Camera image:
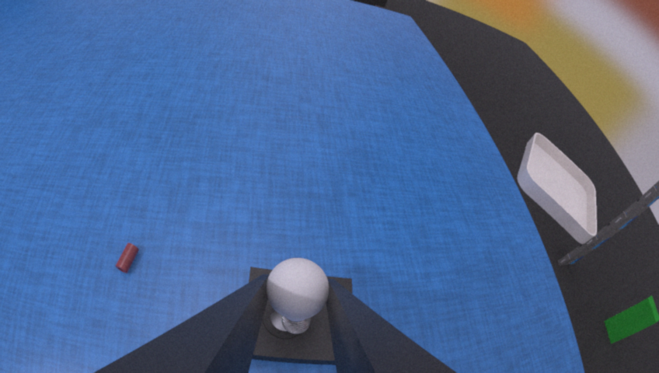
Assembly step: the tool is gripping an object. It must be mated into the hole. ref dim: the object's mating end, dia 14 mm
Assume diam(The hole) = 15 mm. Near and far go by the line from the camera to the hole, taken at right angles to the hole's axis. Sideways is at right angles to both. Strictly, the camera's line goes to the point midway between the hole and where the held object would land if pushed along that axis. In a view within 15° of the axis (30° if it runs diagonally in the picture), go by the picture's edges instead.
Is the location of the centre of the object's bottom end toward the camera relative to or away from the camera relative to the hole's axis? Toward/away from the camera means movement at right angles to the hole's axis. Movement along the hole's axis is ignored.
toward
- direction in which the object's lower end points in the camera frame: [-0.11, 0.78, 0.61]
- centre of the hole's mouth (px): [285, 316]
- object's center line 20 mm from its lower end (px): [296, 301]
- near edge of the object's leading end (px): [288, 332]
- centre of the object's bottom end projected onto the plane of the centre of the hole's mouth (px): [293, 324]

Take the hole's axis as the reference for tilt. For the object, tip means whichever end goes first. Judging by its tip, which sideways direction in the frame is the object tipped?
Right

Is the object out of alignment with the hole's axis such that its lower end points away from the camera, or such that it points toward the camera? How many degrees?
8.2° toward

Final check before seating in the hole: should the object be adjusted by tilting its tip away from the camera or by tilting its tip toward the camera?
It should be adjusted by tilting its tip 8.2° away from the camera.
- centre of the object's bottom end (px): [295, 321]
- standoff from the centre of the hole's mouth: 7.1 mm
